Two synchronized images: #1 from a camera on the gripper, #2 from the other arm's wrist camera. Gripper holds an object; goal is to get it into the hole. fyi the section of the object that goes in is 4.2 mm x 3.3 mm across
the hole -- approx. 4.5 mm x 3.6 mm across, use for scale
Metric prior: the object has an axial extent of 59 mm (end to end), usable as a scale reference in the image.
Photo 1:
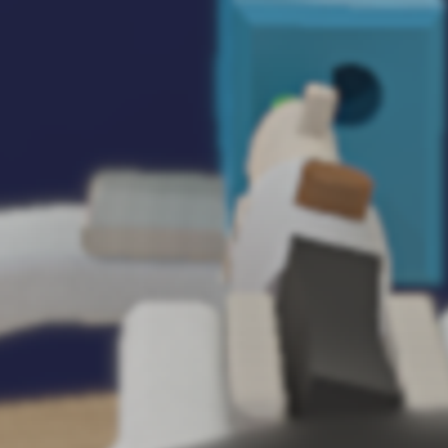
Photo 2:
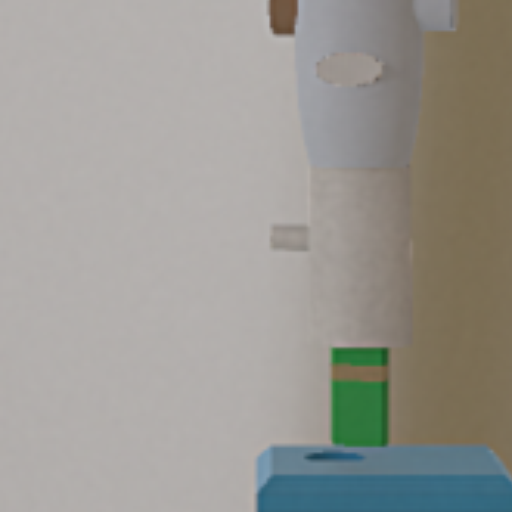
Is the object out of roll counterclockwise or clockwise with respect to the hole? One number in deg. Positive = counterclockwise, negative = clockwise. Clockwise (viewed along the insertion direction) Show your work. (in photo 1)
Across its tip, its midline runs from (262, 121) to (310, 133)
Matched to the hole, that would run from (261, 126) to (311, 127)
So it's rolled about 13° clockwise
So: -13
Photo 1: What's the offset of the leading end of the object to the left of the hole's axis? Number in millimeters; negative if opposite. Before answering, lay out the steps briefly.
Tip at (286, 127), hole at (350, 95)
Gap along the axis ≈ 1.8 mm
Pushed straight in, it lands at (285, 120)
Its miss has a component of 68.8 px left
Scale that way ≈ 14.86 px/mm
Offset = 68.8 / 14.86 = 4.6 mm
So: +4.6
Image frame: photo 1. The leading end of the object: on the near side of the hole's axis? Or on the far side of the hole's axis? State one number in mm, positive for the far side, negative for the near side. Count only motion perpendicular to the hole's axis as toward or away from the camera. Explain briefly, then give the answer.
Photo 1: tip at (286, 127), hole at (350, 95)
Photo 2: tip at (360, 443), hole at (334, 457)
Let g be the gap along the axis, d the offset away from photo 1's camera, and s the offset to the right in photo 1
s ≈ -4.6 mm
In photo 1 it looks 1.0 mm out along the axis: 0.26 g + 0.96 d + 0.04 s = 1.0
In photo 2 it looks 1.0 mm out along the axis: 0.98 g + 0.04 d + 0.17 s = 1.0
Solving: g = 1.8 mm, d = 0.7 mm
So: +0.7
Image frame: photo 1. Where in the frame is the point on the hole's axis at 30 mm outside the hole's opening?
(385, 234)
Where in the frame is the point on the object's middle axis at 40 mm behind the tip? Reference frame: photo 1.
(320, 334)
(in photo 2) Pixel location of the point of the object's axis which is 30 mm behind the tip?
(359, 29)
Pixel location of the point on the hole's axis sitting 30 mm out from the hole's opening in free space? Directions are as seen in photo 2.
(333, 54)
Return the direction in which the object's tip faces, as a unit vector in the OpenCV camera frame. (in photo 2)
[0.00, 1.00, -0.06]
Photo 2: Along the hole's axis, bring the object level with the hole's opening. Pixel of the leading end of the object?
(360, 468)
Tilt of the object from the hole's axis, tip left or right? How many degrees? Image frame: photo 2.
0°
